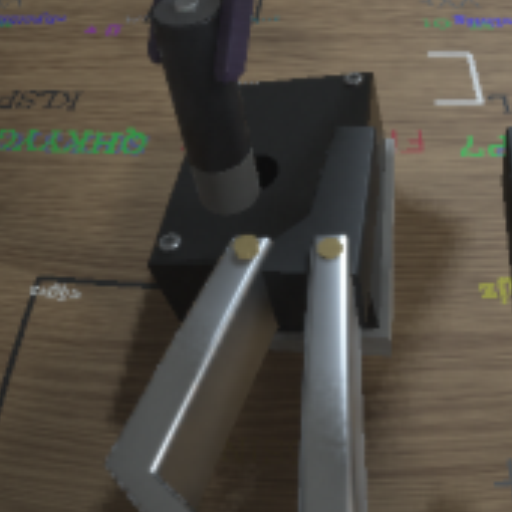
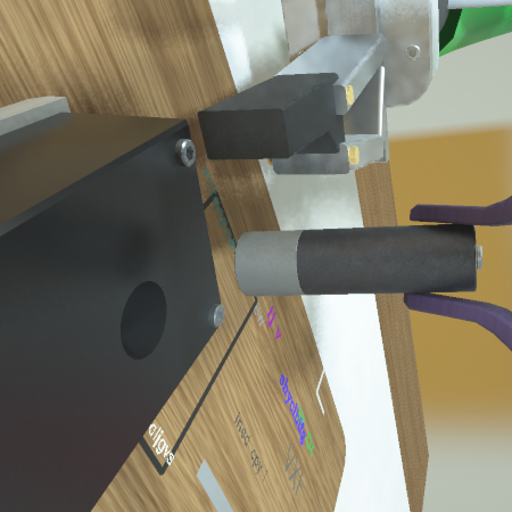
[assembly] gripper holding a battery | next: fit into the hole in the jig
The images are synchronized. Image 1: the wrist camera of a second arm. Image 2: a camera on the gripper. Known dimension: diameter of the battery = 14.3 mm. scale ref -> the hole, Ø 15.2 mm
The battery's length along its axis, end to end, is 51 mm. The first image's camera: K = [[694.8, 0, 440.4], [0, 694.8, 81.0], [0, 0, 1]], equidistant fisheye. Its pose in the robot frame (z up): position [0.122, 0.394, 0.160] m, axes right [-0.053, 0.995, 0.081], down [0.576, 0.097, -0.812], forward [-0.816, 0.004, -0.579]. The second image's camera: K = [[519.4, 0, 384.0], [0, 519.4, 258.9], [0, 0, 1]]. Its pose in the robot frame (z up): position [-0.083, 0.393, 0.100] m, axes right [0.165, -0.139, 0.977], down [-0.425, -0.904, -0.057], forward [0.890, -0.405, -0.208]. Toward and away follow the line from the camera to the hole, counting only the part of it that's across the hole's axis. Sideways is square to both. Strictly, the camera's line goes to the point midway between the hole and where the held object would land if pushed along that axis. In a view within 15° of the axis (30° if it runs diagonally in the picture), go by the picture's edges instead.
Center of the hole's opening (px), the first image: [251, 173]
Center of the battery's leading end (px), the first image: [229, 192]
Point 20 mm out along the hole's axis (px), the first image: [231, 114]
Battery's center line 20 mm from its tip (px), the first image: [213, 127]
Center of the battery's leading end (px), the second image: [247, 264]
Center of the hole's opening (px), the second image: [145, 320]
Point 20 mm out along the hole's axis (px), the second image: [243, 330]
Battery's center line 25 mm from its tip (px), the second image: [357, 260]
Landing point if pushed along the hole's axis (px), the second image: [192, 259]
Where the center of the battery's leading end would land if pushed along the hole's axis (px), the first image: [244, 230]
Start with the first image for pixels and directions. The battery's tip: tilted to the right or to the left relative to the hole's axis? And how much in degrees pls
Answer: Left, 4.8°
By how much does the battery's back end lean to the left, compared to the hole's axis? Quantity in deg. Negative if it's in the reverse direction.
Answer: -4.8
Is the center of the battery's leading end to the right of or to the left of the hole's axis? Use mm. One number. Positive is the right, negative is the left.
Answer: -6.6
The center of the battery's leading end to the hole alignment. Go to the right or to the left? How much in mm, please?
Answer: Right, 6.6 mm
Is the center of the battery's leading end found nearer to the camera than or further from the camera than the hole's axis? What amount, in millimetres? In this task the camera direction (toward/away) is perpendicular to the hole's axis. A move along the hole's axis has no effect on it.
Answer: Nearer, 19.2 mm
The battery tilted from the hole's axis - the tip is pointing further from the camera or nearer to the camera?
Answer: Further
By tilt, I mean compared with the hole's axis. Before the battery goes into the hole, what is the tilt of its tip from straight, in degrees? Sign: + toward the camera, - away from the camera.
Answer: -4.8°
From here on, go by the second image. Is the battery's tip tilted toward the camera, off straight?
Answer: No.
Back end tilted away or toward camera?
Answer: toward
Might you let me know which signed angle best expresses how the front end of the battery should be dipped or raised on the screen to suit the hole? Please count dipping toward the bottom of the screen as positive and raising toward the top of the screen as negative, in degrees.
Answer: -6.5°
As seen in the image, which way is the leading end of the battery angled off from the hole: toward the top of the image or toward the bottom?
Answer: bottom
